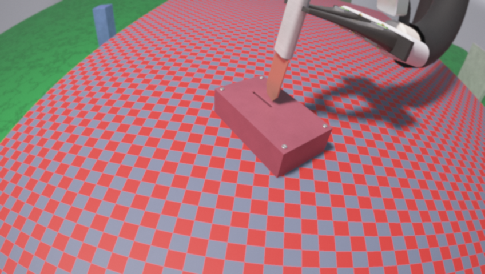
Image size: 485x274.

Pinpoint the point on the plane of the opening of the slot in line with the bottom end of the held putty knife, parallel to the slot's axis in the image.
x=269, y=97
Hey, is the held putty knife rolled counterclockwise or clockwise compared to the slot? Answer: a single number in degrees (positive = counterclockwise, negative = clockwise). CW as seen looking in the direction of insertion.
-19.3
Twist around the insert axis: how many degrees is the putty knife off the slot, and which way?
19.3°, clockwise
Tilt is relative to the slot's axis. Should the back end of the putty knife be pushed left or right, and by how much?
Left, 6.7°
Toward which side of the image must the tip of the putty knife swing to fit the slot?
Right
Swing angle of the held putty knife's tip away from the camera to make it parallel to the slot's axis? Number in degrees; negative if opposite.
4.3
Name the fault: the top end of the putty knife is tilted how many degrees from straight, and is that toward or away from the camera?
4.3 degrees away from the camera
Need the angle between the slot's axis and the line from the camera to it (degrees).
56.2°
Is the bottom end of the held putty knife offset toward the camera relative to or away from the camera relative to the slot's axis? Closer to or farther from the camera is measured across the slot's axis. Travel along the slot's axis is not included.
away
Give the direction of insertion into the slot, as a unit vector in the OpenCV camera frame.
[-0.08, 0.73, 0.68]
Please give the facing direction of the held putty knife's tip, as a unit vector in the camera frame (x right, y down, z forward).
[-0.21, 0.75, 0.62]
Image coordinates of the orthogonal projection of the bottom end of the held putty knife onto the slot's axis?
x=262, y=98
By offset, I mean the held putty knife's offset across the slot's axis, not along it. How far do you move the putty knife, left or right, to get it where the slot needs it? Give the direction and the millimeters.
7 mm left
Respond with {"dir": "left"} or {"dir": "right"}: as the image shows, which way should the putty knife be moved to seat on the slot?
{"dir": "left"}
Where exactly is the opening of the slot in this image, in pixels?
x=262, y=98
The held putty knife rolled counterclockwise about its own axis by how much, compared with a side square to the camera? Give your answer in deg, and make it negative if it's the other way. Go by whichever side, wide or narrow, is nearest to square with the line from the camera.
29.3
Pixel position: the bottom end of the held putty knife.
x=269, y=97
